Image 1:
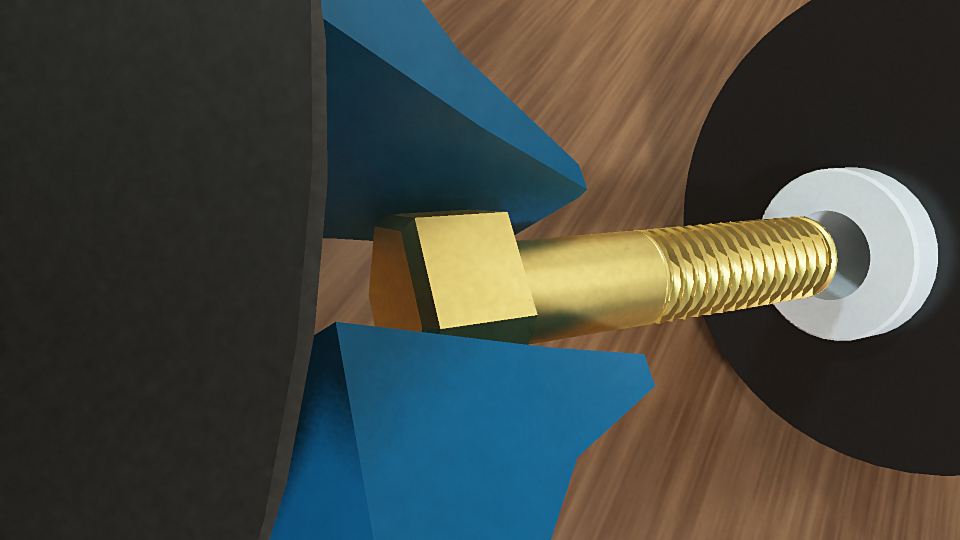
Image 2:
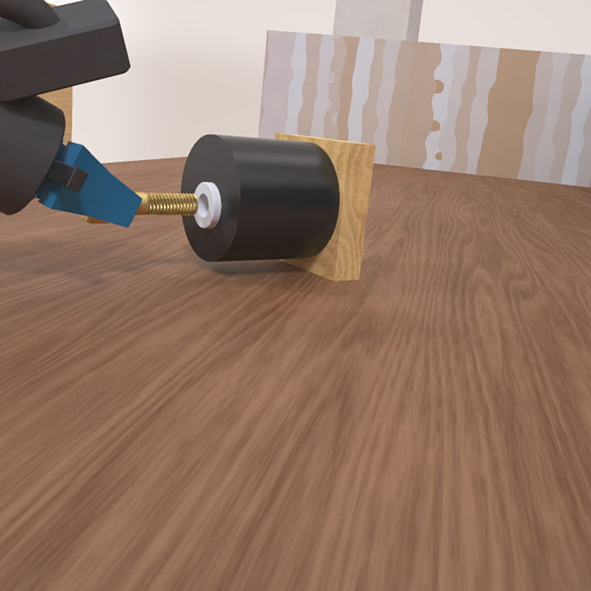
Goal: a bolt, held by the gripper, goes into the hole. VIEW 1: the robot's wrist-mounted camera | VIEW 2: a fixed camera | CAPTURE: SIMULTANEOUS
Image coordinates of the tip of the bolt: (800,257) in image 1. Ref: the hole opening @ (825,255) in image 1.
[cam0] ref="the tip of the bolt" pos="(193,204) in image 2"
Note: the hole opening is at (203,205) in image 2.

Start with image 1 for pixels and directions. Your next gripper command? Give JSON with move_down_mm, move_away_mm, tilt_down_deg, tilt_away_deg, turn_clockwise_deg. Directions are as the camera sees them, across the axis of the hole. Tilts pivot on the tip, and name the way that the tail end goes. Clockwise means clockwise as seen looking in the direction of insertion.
{"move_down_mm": 0.2, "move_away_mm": 0.3, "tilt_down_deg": 0, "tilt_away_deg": 0, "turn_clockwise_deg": 0}
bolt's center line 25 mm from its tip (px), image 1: (661,274)
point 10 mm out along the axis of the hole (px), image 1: (777,261)
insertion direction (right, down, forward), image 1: [0.91, -0.10, 0.41]
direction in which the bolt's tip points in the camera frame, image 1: [0.91, -0.10, 0.41]
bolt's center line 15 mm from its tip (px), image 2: (168,204)
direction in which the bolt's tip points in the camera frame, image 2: [0.82, -0.06, 0.57]
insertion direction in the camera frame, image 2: [0.82, -0.06, 0.57]
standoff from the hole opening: 6 mm
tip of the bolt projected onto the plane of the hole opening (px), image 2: (203,204)
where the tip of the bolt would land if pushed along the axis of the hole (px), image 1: (827,253)
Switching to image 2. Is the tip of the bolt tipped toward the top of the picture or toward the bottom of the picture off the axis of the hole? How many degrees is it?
0°
